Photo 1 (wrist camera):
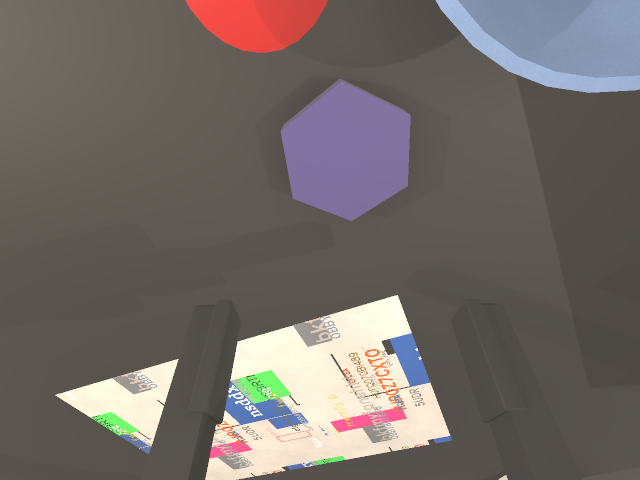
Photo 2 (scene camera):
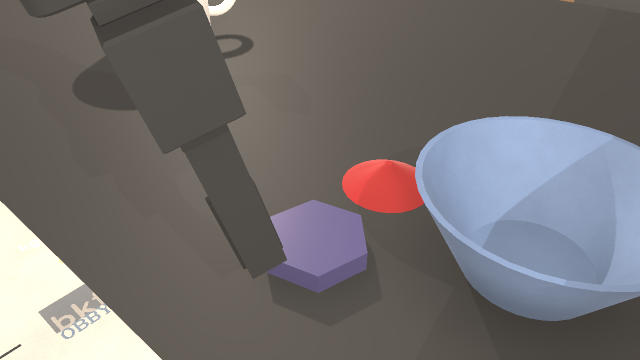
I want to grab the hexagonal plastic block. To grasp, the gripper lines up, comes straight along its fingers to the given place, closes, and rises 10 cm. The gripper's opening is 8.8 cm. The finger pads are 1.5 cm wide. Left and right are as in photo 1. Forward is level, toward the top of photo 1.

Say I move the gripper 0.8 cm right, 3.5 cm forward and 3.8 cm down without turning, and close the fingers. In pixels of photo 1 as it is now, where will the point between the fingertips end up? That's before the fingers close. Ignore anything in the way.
(362, 192)

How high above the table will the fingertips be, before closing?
2.0 cm

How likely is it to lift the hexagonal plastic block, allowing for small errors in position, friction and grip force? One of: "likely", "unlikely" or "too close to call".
unlikely

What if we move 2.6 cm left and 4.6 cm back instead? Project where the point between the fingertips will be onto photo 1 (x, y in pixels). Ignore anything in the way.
(288, 379)

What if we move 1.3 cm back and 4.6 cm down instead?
(339, 265)

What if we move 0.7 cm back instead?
(345, 324)

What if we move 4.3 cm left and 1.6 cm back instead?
(245, 337)

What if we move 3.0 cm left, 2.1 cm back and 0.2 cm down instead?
(276, 340)

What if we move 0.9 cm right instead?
(370, 311)
